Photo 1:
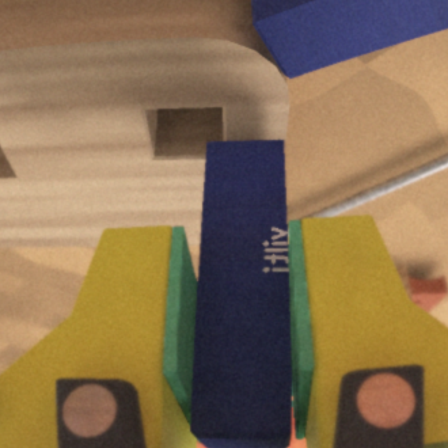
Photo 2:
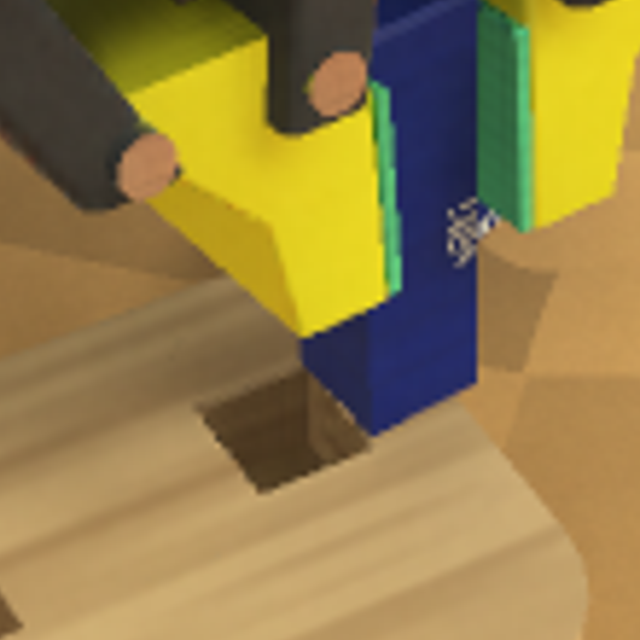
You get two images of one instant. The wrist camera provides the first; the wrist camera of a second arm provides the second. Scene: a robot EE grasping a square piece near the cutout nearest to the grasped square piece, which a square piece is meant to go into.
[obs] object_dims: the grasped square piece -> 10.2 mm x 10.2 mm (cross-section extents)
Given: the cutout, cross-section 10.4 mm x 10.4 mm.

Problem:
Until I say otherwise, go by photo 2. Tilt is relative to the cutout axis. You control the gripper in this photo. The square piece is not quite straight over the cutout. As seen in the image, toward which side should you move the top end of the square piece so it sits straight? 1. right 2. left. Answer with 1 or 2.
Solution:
1
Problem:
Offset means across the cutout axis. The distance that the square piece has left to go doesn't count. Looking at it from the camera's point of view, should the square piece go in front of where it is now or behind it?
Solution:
front
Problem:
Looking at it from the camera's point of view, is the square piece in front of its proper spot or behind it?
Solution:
behind
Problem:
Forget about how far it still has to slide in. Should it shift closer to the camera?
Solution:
Yes
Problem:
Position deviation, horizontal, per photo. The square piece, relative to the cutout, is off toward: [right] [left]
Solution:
Right
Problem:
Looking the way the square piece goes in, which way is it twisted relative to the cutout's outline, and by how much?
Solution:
Counterclockwise, 4.0°
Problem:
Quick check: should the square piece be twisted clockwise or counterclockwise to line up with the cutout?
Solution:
clockwise
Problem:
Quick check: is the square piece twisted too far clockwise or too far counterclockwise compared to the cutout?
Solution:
counterclockwise
